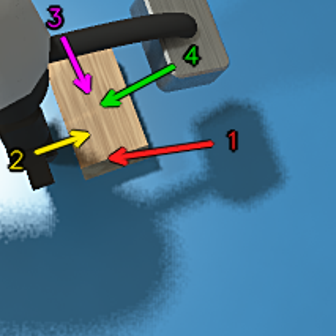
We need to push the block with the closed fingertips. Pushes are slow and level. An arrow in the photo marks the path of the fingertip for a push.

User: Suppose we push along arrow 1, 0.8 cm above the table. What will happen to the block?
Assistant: It slides, and turns clockwise by about 30° (seen from above).
